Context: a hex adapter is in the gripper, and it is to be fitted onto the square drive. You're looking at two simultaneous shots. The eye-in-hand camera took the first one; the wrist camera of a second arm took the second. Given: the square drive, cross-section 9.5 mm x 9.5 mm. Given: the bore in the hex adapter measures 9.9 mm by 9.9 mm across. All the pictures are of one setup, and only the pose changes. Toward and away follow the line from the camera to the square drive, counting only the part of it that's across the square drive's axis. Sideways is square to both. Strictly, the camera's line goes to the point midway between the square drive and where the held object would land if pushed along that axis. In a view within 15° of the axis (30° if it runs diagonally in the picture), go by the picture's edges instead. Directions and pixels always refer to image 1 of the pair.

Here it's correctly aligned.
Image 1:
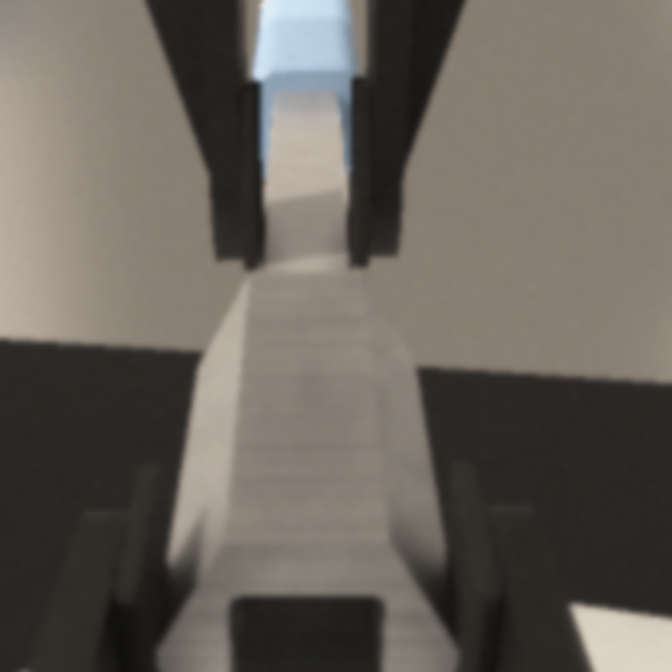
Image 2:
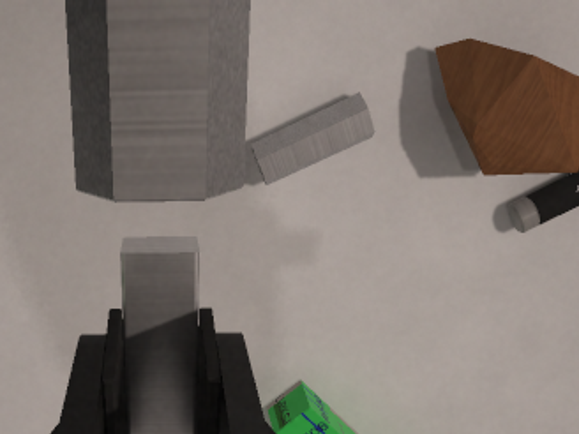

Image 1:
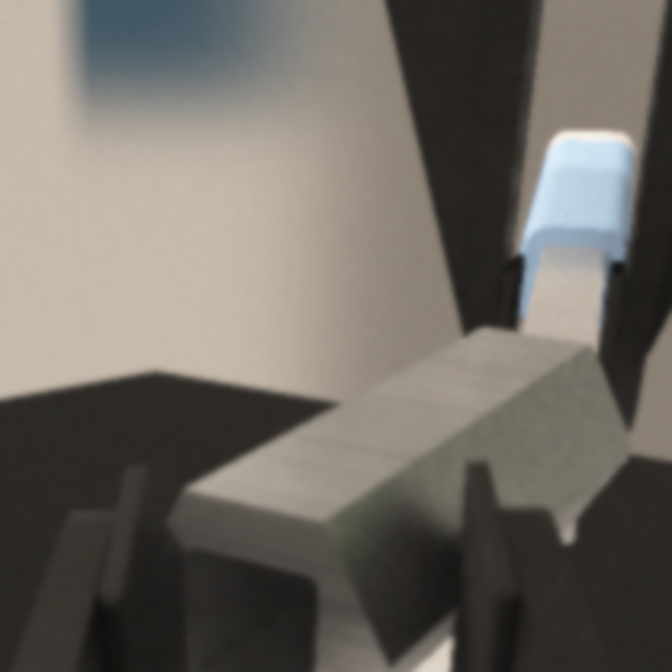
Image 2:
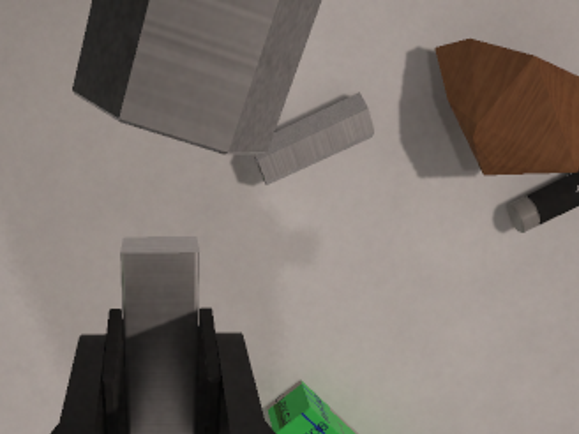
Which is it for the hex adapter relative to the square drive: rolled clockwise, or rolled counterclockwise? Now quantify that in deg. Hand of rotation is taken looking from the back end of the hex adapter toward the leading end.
counterclockwise, 1 deg
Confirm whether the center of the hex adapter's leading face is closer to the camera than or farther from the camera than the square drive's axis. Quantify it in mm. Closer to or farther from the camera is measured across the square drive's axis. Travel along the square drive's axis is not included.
closer, 13.6 mm

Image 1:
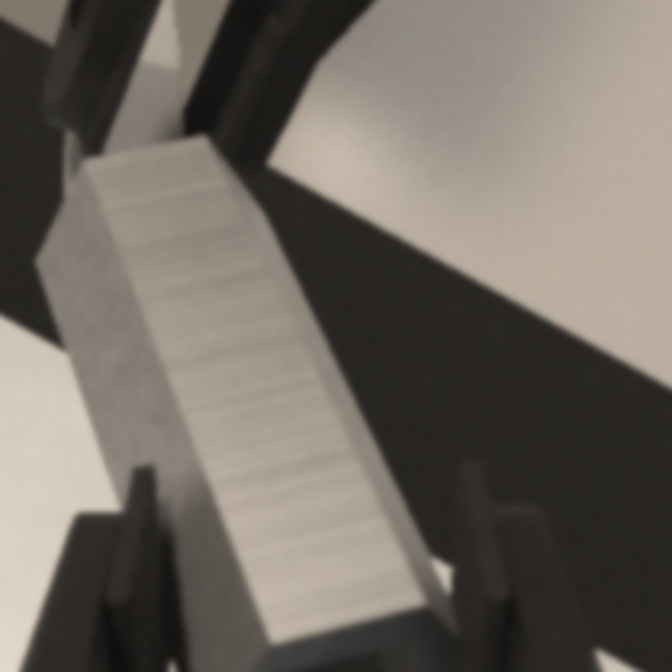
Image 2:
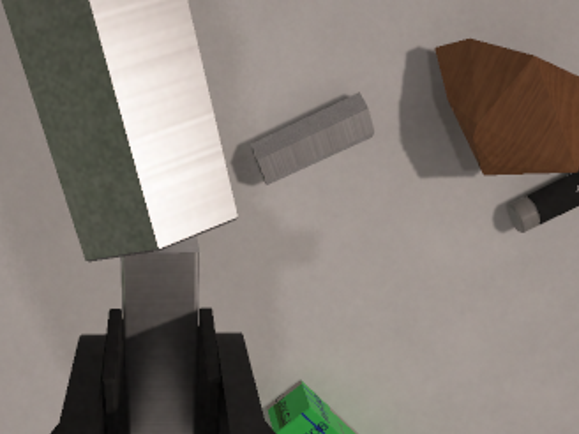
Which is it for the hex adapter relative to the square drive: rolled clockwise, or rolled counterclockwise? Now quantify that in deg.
counterclockwise, 28 deg
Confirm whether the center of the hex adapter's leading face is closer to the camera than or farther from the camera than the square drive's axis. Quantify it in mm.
closer, 4.7 mm

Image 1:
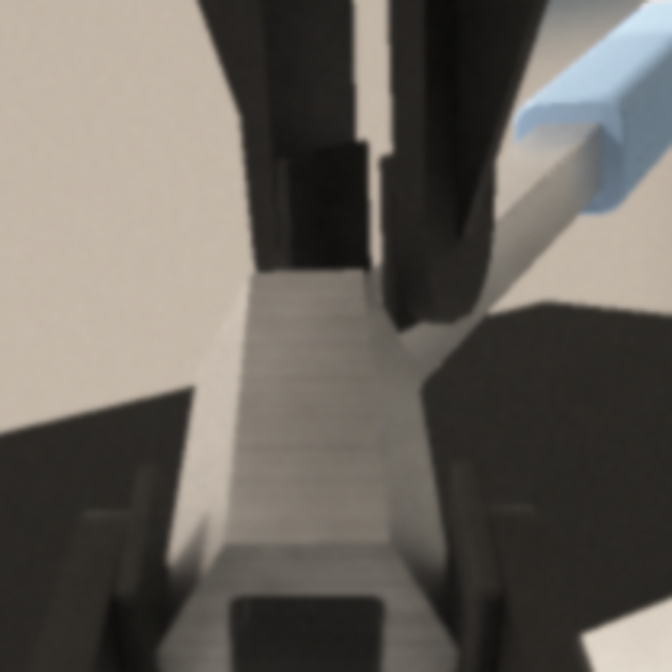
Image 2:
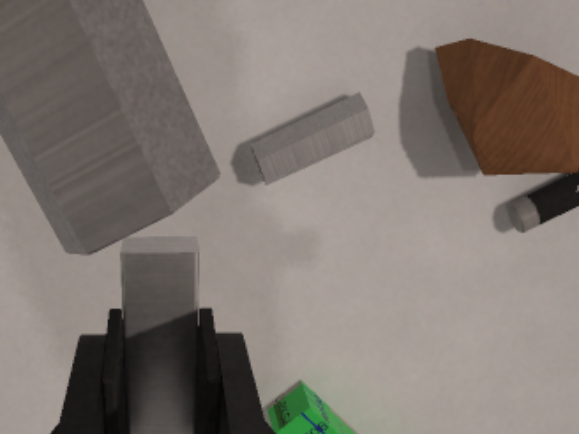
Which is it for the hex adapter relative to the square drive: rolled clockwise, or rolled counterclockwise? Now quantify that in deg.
clockwise, 8 deg
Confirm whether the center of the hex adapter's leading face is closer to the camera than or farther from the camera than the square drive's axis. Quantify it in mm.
closer, 5.6 mm
